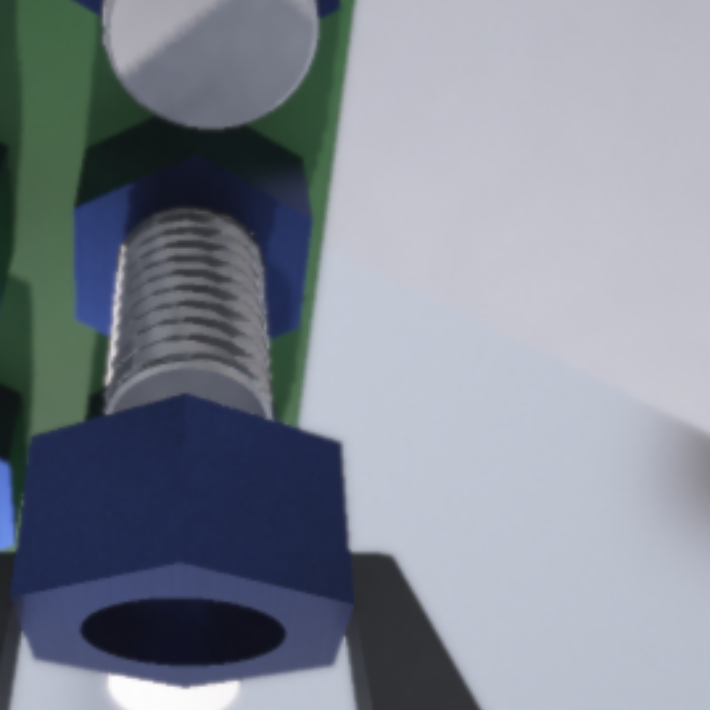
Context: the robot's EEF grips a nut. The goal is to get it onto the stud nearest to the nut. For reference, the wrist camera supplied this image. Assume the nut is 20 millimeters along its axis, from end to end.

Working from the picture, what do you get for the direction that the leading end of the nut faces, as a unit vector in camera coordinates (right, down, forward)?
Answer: [0.02, -0.78, 0.62]
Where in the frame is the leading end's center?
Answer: (187, 477)
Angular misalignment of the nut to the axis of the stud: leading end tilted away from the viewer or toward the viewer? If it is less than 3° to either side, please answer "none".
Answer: toward
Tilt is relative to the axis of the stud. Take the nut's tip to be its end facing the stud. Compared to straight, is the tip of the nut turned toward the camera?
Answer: Yes
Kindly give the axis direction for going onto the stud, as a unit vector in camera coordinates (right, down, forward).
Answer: [0.00, -0.55, 0.83]
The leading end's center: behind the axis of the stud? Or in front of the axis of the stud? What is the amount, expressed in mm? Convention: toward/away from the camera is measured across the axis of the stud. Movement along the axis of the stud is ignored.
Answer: 1.1 mm behind
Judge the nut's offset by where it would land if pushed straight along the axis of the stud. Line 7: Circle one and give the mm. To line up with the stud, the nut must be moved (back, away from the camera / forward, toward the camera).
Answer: Forward, toward the camera, 1.1 mm
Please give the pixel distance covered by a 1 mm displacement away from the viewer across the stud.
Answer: 5.4
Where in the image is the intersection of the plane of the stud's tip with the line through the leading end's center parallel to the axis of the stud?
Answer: (187, 435)
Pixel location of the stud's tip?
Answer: (188, 429)
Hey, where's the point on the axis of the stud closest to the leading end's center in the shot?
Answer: (188, 471)
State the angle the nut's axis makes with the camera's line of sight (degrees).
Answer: 64
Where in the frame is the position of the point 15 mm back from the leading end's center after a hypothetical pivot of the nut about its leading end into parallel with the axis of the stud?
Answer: (186, 569)
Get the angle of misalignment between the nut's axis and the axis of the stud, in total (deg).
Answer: 18
